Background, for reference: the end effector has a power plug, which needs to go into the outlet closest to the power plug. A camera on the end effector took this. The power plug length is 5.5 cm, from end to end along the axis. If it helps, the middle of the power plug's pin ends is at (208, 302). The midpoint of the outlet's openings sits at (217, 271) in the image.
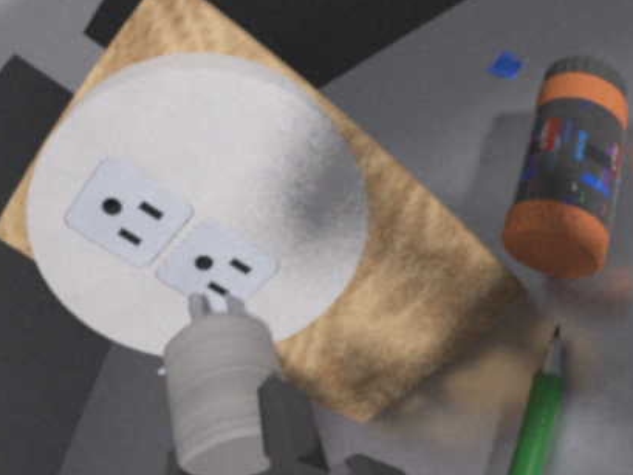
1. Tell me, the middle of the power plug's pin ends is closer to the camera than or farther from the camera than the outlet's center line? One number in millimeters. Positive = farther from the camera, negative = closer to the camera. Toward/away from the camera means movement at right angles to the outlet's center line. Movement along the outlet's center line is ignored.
2.2
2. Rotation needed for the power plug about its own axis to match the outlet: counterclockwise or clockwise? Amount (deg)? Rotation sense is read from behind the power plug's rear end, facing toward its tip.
2° counterclockwise
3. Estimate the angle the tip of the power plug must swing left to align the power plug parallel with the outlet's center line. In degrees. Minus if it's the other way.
-7
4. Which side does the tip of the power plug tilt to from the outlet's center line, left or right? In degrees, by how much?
7° left
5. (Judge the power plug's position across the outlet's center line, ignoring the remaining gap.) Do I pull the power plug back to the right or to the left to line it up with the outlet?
right
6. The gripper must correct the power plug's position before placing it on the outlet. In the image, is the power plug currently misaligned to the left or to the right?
To the left
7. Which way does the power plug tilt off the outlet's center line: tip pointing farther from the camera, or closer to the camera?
closer
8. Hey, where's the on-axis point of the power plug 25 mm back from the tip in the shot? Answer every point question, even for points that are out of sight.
(221, 365)
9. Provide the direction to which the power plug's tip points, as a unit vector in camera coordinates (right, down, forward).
[-0.22, -0.63, 0.75]
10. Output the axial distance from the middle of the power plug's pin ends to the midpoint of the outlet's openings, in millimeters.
13.7
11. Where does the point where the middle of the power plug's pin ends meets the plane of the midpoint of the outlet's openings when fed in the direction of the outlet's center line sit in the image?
(207, 276)
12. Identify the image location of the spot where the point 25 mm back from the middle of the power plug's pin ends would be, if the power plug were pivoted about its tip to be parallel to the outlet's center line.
(209, 359)
